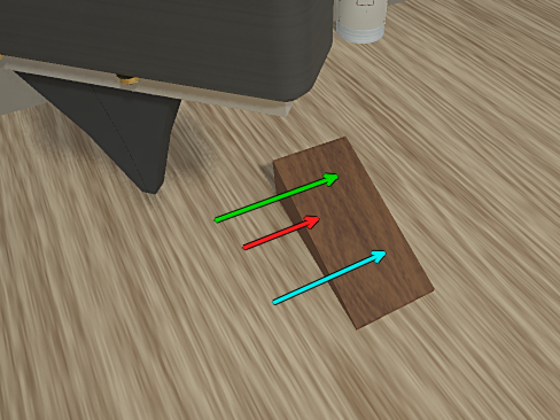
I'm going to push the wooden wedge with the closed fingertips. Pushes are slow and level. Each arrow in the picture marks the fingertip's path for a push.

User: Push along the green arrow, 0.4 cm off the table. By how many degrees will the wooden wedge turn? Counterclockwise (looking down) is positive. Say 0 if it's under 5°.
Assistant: -44
